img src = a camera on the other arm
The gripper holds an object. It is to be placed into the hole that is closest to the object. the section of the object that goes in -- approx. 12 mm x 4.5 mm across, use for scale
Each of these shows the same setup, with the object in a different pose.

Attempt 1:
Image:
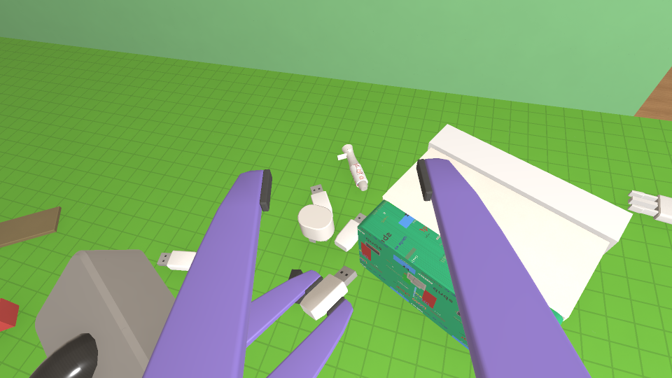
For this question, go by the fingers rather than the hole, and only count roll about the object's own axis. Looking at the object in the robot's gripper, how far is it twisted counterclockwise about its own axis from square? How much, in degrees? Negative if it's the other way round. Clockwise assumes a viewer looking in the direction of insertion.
28.9
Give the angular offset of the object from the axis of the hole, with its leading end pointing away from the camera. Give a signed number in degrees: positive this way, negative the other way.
4.0
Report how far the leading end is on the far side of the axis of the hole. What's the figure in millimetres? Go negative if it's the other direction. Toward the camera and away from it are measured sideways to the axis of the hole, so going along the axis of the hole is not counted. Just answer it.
-2.0
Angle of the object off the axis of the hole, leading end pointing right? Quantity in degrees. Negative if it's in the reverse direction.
3.1

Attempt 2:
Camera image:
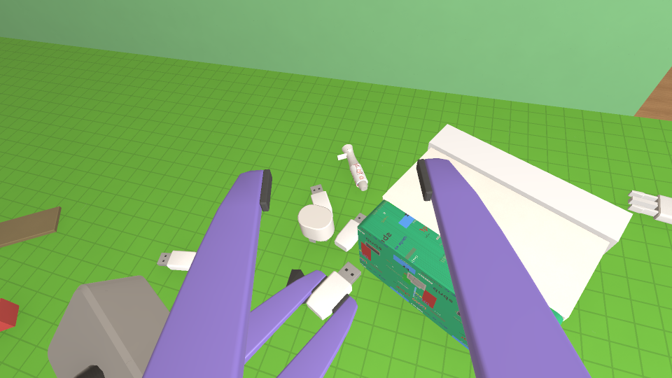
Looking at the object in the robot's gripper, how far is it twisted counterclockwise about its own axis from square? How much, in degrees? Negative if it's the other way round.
0.0
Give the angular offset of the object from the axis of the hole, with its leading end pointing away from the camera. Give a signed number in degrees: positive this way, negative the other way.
0.0
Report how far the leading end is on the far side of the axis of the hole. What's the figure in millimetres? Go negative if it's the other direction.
0.0
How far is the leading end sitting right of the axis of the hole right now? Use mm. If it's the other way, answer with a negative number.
0.0
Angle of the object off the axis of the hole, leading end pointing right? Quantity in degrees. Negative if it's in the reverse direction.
0.0
